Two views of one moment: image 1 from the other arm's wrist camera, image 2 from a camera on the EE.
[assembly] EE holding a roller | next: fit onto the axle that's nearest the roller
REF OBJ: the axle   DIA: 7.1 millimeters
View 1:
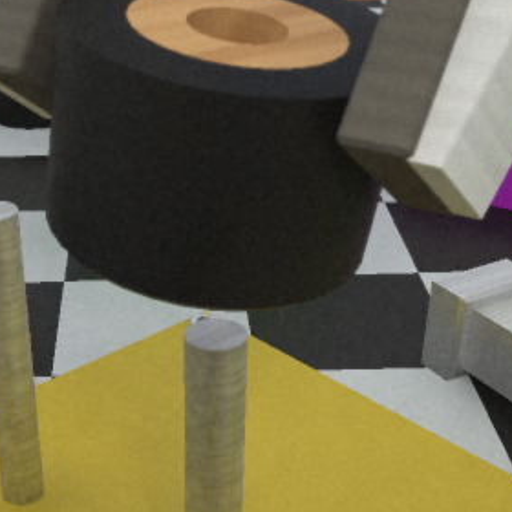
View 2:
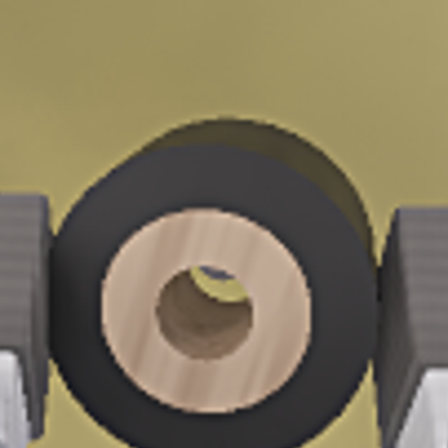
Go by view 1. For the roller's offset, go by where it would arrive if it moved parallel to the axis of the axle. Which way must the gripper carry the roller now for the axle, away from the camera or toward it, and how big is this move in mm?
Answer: Away from the camera, 2.0 mm.

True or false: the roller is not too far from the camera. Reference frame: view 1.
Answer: True

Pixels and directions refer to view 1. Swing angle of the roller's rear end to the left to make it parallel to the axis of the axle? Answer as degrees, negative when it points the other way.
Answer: 8

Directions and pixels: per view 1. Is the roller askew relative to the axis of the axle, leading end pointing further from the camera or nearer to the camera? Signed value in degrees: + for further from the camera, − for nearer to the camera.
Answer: 4

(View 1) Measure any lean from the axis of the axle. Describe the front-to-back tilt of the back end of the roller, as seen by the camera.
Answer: Leaning toward the camera

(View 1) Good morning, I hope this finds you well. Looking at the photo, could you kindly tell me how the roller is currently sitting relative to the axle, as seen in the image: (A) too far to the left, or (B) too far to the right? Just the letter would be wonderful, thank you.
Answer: A

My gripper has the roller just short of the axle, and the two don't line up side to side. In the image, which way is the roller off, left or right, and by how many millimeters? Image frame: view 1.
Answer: Left, 1.4 mm
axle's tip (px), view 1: (216, 333)
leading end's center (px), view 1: (204, 226)
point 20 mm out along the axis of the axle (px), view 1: (218, 162)
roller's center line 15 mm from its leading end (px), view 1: (227, 86)
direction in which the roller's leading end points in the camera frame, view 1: [-0.10, 0.80, 0.60]
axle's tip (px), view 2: (223, 253)
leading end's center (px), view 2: (229, 261)
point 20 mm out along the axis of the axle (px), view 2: (230, 296)
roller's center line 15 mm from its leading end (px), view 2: (212, 297)
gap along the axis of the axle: 14.0 mm
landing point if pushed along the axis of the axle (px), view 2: (224, 235)
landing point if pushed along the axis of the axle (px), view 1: (203, 343)
